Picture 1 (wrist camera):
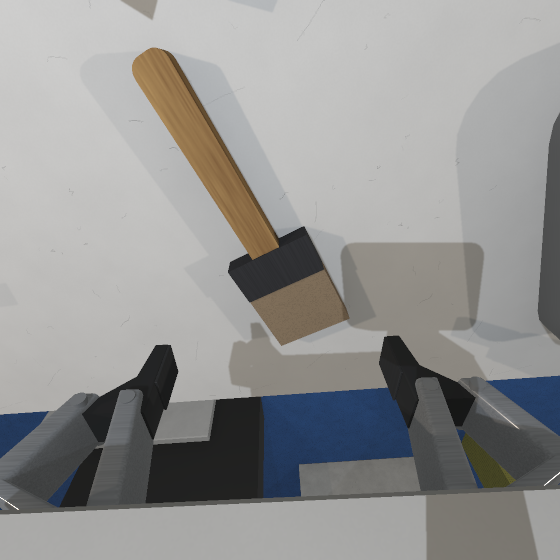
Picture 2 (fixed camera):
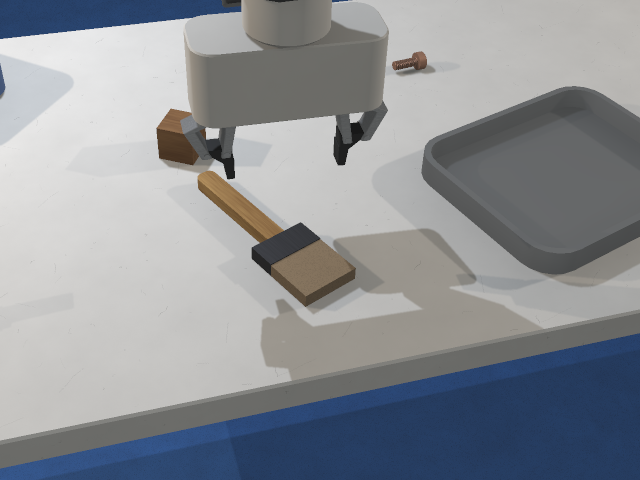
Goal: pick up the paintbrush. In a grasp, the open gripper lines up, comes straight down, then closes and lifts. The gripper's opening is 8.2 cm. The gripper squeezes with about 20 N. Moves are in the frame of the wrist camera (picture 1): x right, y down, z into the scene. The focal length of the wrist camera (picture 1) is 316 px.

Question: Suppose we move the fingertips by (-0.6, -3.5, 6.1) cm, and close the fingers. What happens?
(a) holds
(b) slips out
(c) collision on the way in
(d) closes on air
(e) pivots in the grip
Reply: d

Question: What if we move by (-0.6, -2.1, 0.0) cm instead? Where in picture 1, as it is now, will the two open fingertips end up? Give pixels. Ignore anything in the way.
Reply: (160, 305) and (366, 298)

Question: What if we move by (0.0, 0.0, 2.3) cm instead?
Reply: (191, 346) and (365, 339)

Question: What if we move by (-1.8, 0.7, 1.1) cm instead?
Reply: (142, 367) and (331, 359)

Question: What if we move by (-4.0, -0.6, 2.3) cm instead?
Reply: (105, 332) and (281, 325)
